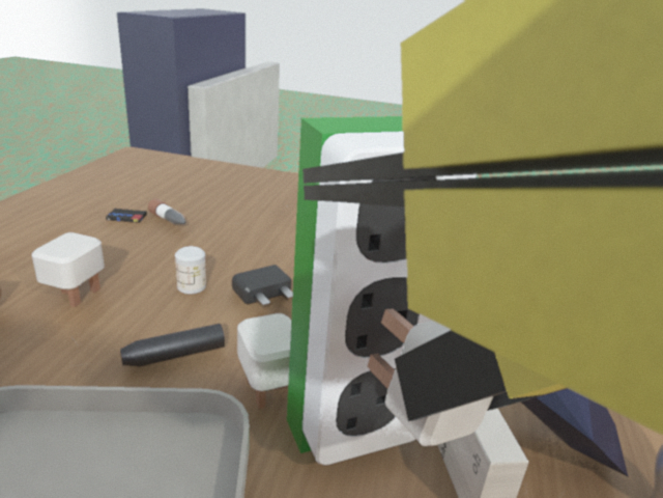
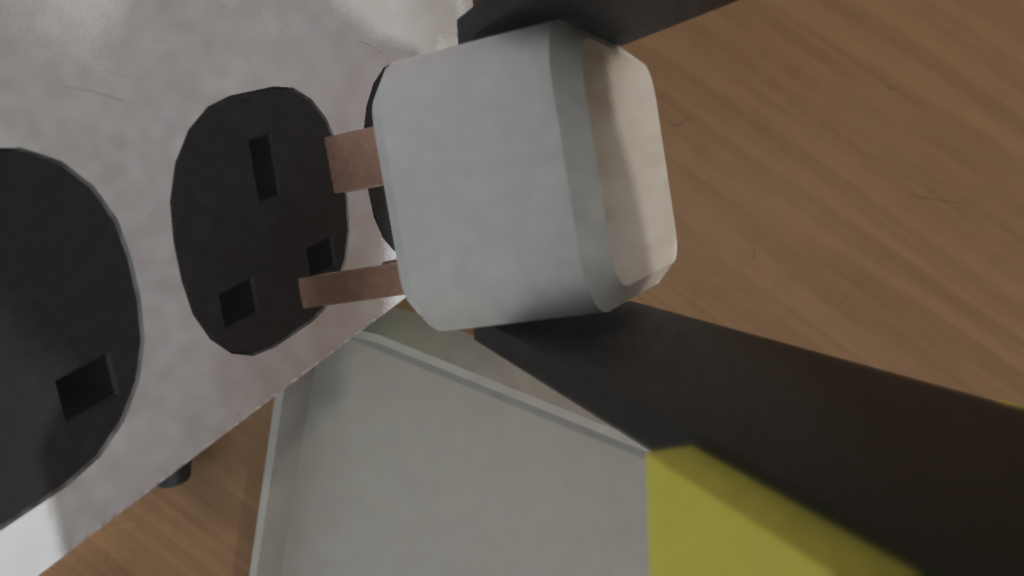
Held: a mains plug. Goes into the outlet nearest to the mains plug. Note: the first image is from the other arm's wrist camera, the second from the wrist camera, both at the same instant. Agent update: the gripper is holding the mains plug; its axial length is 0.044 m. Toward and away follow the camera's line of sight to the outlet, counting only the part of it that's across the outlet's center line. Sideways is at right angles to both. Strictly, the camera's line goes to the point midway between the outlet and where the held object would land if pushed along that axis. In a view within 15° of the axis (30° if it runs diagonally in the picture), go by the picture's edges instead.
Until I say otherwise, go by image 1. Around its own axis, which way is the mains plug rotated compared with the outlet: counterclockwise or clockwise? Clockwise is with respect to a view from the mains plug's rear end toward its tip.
clockwise

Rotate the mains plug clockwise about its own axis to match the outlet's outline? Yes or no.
no

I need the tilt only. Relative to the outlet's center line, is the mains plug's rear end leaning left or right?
right

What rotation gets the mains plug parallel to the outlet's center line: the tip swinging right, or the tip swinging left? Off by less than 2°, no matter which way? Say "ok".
right

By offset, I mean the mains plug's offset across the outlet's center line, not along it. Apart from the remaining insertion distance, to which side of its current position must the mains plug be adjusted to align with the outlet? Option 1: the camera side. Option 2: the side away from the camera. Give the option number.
1

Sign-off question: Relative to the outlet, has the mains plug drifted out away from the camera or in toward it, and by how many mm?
Out away from the camera, 0.9 mm

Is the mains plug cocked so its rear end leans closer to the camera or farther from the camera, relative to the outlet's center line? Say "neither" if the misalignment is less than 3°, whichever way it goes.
farther
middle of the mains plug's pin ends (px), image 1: (395, 335)
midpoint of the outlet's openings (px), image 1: (383, 318)
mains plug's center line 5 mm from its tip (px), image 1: (403, 341)
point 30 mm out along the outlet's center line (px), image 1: (417, 360)
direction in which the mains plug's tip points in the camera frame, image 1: [-0.52, -0.43, 0.74]
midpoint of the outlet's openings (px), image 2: (273, 218)
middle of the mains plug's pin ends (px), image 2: (343, 217)
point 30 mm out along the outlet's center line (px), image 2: (458, 221)
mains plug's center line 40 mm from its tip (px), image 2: (605, 169)
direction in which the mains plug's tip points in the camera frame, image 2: [-0.92, 0.12, 0.38]
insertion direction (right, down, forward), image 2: [-0.94, -0.04, 0.34]
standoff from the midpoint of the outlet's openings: 11.3 mm
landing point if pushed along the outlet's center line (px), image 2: (277, 215)
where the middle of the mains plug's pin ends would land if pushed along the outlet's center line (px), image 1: (383, 320)
